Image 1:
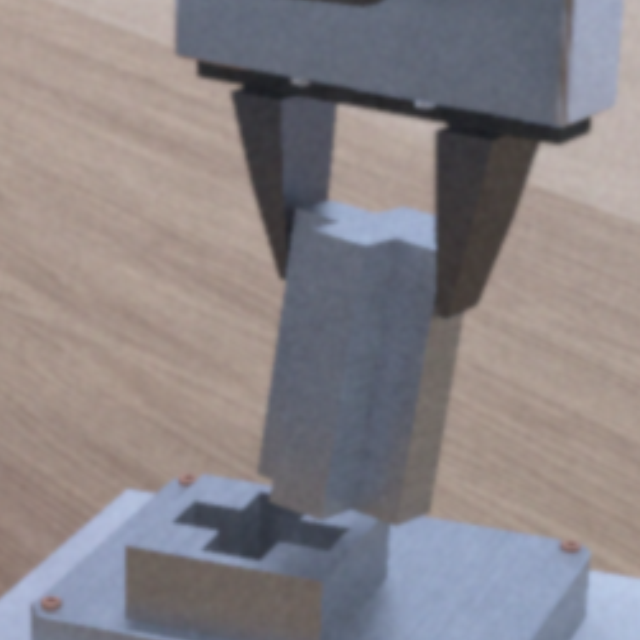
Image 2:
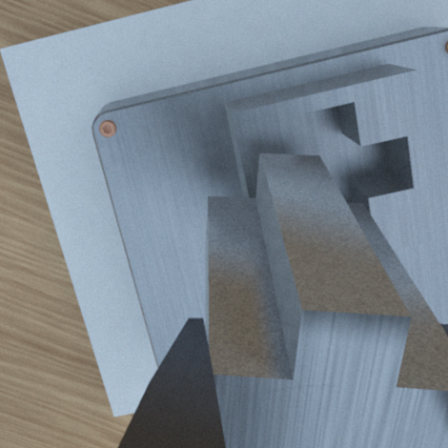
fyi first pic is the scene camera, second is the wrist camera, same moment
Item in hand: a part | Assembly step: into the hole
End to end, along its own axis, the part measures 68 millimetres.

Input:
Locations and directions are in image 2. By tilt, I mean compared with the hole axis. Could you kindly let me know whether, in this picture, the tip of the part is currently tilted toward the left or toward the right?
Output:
The tip is tilted toward the right.
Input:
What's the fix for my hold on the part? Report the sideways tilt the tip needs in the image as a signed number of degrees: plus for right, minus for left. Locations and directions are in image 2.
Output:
-4°
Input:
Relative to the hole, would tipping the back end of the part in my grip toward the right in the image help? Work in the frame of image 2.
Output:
Yes
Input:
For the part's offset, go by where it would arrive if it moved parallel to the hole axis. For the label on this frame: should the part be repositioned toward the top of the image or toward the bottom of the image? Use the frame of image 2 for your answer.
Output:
Top
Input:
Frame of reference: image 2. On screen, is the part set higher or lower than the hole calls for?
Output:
lower
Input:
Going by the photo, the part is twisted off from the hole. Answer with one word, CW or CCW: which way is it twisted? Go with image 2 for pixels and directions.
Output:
CW
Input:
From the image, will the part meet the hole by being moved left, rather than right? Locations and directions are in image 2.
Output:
No
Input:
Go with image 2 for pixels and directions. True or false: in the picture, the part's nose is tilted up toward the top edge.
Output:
True
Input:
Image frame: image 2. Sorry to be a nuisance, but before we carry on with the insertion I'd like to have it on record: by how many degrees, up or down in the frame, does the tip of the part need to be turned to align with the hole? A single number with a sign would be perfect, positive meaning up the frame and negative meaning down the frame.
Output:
-6°
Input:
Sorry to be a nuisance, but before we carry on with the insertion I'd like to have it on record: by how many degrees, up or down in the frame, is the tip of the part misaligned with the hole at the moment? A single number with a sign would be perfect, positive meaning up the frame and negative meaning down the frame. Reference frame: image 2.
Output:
+6°
